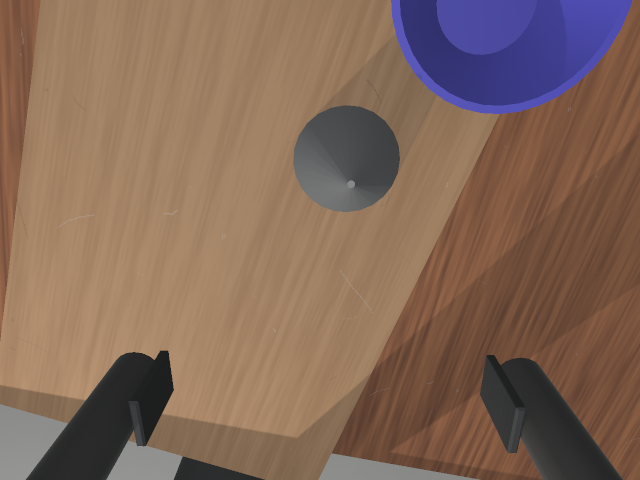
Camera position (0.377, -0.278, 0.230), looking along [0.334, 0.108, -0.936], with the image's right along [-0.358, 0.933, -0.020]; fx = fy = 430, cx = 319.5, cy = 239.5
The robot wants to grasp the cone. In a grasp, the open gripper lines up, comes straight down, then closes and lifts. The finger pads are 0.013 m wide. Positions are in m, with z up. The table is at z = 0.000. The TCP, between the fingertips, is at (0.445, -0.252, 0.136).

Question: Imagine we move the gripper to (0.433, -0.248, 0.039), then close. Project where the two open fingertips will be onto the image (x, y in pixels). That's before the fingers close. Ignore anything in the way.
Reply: (256, 220) and (432, 222)

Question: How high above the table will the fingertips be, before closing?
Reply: 0.039 m

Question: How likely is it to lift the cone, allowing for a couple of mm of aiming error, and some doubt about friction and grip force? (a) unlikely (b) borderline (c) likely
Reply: a
